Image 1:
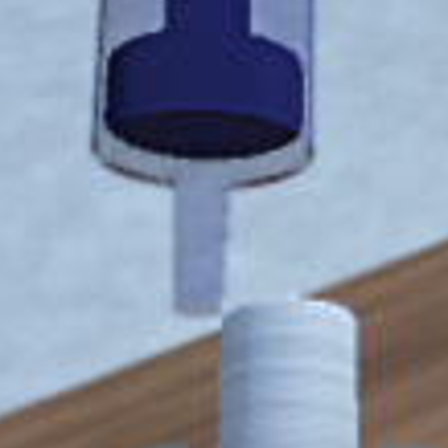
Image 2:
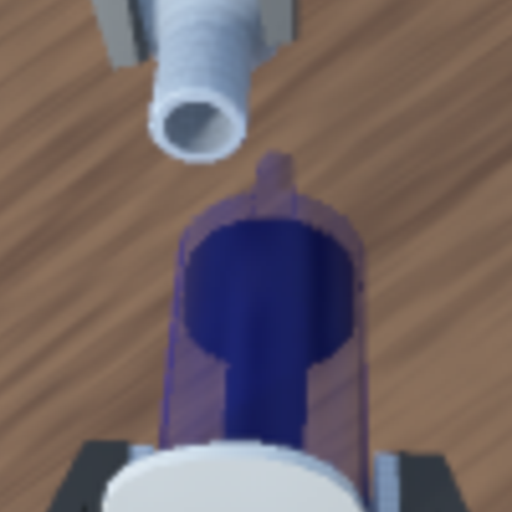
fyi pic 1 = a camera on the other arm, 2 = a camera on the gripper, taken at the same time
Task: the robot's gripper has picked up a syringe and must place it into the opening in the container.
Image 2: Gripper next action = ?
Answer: Shift the syringe 10.0 mm to the left and 3.2 mm toward the viewer. Then guide it straight in.
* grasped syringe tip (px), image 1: (197, 311)
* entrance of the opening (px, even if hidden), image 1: (289, 316)
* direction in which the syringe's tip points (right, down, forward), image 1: [-0.01, 0.92, -0.39]
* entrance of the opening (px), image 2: (197, 128)
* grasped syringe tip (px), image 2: (276, 165)
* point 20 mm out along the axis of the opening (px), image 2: (185, 244)
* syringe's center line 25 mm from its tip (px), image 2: (269, 316)
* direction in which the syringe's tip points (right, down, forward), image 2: [-0.01, -0.77, 0.64]
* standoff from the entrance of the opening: 2.2 mm
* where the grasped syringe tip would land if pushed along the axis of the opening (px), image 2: (276, 153)
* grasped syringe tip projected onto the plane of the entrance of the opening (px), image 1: (196, 333)
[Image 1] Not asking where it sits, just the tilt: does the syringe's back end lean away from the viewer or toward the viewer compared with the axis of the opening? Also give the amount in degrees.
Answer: 0°
